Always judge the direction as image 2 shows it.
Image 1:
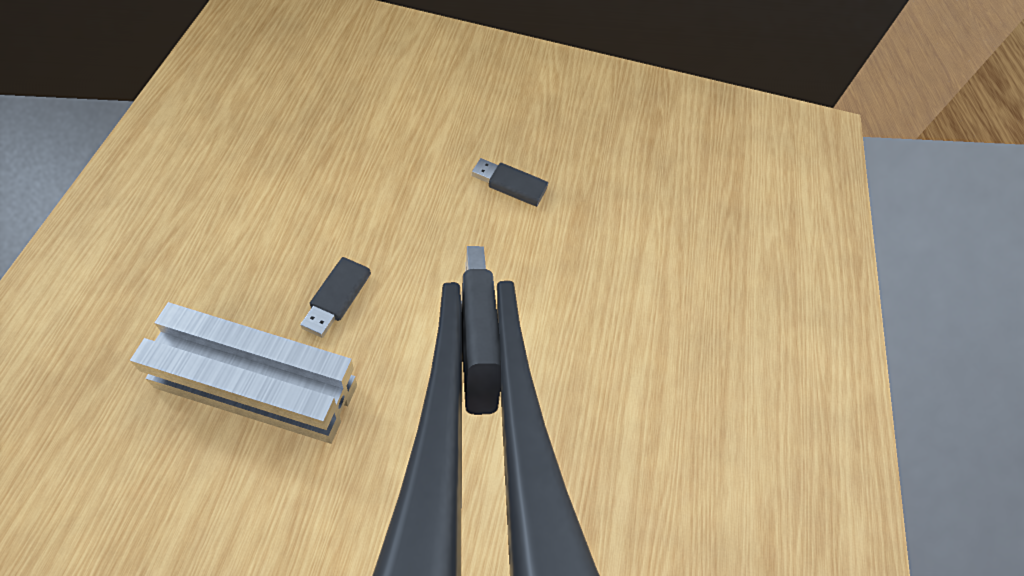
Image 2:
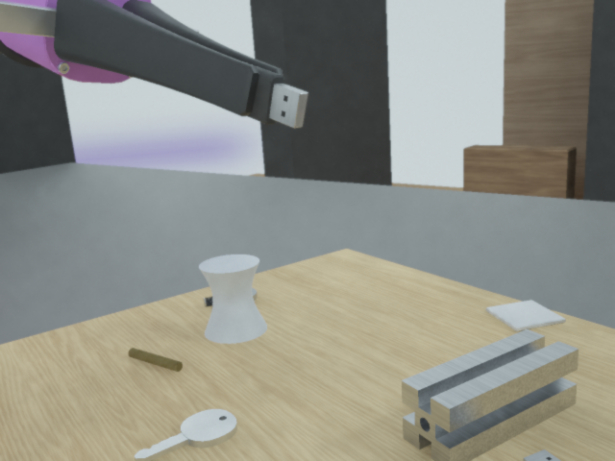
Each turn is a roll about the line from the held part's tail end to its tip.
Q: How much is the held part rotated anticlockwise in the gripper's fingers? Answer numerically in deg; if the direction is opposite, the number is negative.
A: 5
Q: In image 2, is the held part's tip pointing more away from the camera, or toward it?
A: Toward
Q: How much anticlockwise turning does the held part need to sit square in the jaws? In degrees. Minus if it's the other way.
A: -5
